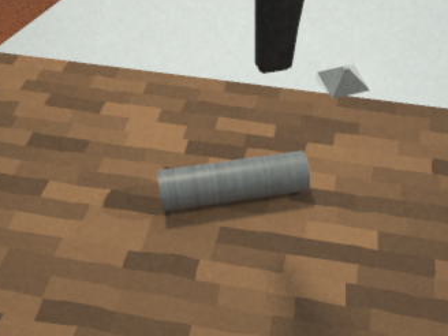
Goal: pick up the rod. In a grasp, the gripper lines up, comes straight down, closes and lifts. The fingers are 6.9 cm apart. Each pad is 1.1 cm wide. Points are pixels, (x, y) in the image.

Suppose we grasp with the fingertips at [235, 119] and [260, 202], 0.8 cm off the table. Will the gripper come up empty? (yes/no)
no
